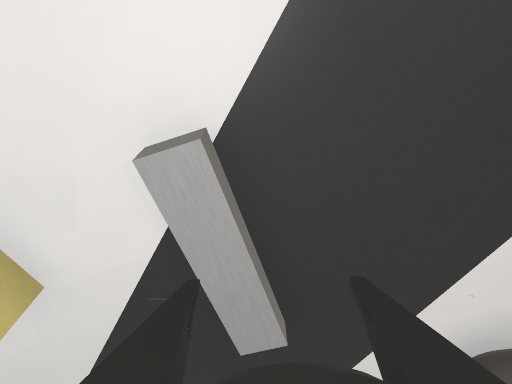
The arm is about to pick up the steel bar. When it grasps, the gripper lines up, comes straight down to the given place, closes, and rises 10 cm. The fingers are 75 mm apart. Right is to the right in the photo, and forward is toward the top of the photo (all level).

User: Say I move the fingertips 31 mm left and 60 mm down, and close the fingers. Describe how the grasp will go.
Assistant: It swings in the fingers, since they grip too far from its center of mass.

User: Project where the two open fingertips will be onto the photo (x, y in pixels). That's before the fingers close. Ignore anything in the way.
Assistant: [168, 218] and [278, 216]

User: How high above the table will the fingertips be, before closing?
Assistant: 9 mm
